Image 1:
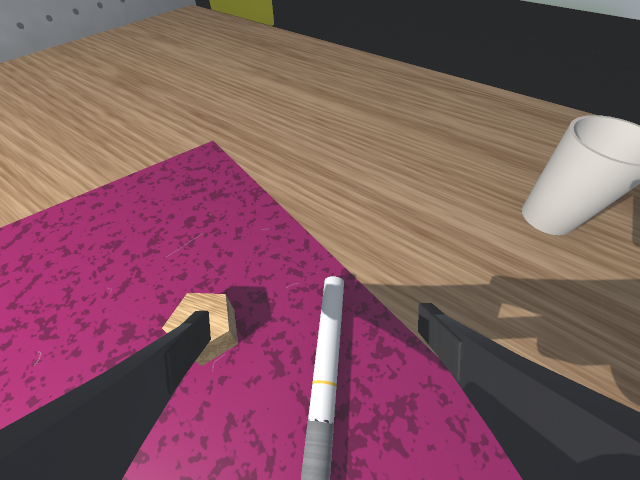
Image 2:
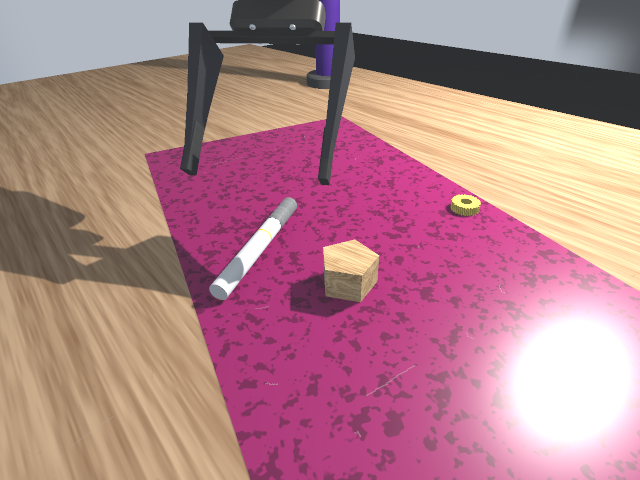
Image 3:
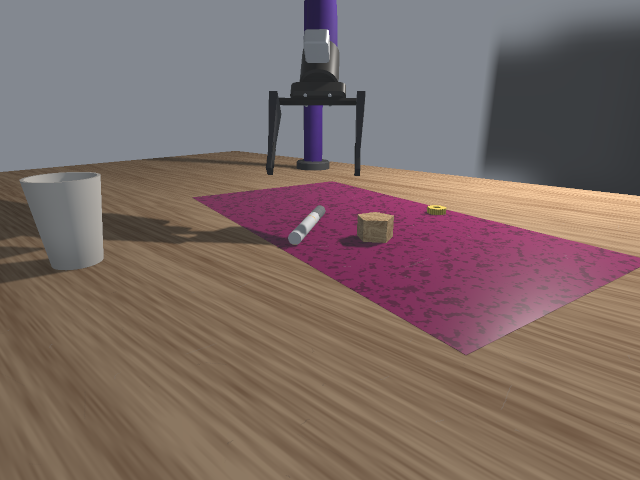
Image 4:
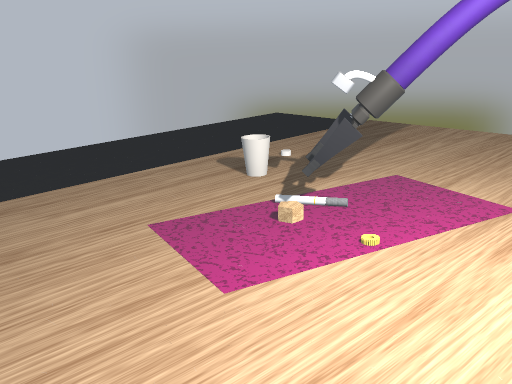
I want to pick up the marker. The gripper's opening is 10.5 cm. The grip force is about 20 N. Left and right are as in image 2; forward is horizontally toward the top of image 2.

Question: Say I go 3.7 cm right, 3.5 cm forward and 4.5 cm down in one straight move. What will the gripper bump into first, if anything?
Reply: Nothing
